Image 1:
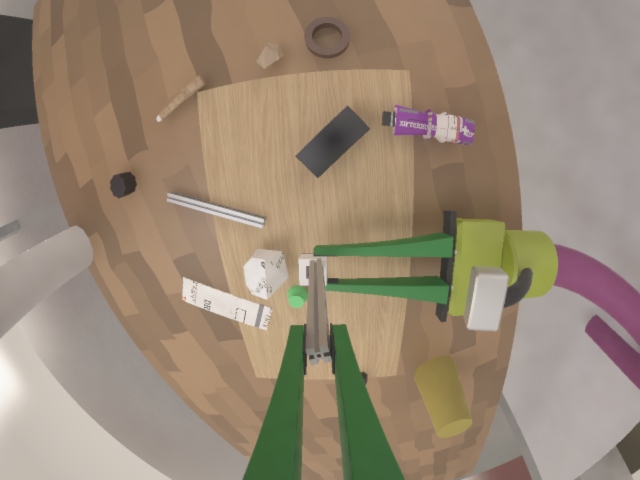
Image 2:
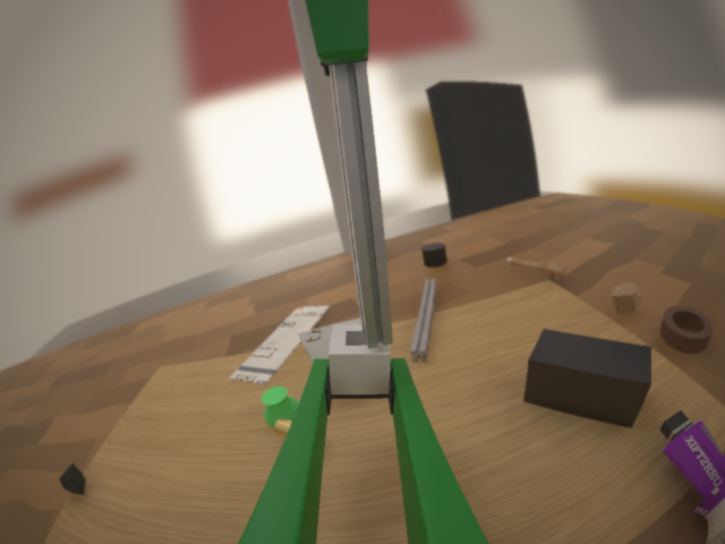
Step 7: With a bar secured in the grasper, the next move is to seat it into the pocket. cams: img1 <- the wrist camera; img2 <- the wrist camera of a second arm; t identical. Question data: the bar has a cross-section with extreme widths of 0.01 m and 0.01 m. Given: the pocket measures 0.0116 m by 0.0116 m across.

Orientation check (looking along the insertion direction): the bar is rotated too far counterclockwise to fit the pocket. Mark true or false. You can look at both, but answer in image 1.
True
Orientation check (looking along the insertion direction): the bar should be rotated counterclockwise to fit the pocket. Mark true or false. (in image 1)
False
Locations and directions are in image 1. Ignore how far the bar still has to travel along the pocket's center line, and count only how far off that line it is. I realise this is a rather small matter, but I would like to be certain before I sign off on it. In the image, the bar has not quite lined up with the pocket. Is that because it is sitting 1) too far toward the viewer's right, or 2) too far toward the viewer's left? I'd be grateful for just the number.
1
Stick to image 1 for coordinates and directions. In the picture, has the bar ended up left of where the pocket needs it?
No
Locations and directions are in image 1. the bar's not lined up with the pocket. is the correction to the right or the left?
to the left
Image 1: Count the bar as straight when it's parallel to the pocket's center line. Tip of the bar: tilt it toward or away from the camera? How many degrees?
Away, 4.7°
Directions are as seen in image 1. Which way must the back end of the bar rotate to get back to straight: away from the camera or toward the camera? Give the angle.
Toward the camera, 4.7°
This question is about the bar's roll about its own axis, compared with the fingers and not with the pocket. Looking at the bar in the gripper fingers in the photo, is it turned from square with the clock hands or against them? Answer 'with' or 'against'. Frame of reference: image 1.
against
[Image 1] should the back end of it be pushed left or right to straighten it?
left
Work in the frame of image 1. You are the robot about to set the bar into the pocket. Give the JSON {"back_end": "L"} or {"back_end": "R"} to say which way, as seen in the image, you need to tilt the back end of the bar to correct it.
{"back_end": "L"}
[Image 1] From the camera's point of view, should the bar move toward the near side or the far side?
Toward the far side.
